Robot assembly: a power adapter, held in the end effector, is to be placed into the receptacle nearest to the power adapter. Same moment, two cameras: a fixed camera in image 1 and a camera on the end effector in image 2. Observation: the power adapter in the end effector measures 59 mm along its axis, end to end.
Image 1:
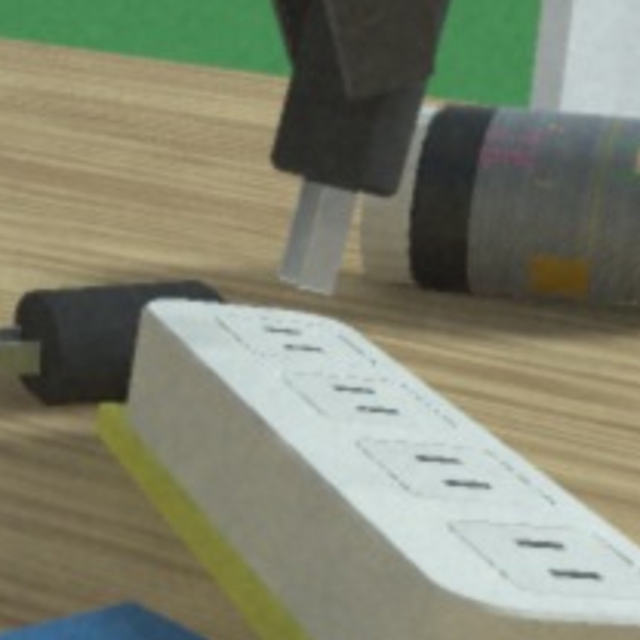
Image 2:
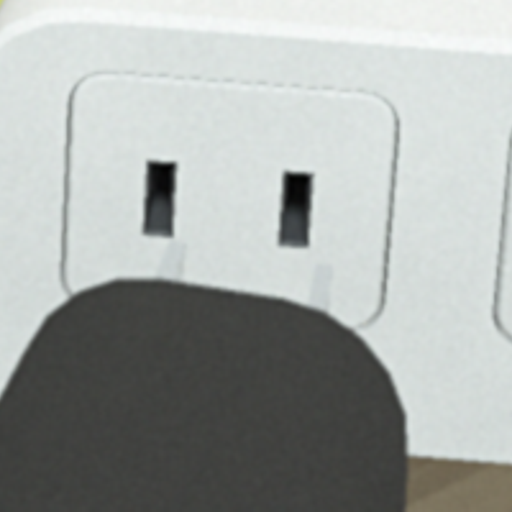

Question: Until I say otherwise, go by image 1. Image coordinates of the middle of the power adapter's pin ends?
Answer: (303, 286)

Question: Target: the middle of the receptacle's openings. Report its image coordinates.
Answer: (292, 339)

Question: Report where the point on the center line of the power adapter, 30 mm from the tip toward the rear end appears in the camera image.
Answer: (348, 117)

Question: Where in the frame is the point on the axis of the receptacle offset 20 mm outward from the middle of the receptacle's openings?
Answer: (313, 230)

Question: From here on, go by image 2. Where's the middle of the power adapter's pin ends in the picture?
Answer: (248, 286)

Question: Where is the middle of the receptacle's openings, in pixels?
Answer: (227, 204)

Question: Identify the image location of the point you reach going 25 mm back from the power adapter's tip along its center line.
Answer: (194, 478)

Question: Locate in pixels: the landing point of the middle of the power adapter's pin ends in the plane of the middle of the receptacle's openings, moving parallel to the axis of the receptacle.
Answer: (254, 214)

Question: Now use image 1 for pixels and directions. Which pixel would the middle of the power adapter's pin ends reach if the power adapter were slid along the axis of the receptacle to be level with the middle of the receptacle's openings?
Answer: (292, 342)

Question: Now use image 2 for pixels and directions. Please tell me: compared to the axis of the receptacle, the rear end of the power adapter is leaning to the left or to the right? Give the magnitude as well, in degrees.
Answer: Left, 6°

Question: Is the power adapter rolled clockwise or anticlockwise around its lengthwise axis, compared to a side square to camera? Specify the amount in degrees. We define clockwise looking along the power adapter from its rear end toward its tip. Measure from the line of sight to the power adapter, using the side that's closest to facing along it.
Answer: Anticlockwise, 10°

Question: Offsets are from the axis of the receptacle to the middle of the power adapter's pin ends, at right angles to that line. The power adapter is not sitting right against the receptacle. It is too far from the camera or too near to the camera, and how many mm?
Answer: Too far from the camera, by 1 mm.

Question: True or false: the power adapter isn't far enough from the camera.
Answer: False

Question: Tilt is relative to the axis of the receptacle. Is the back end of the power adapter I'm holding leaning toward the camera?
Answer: Yes.

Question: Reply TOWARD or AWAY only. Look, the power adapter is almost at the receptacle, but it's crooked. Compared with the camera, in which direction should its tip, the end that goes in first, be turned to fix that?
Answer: TOWARD

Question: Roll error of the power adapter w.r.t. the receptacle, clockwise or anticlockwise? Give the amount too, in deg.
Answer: Clockwise, 1°

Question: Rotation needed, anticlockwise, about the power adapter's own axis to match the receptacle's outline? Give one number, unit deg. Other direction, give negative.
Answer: 1

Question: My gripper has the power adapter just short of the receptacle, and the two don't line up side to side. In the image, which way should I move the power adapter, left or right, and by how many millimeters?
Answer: Left, 3 mm

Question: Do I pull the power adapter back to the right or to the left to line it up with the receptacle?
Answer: left
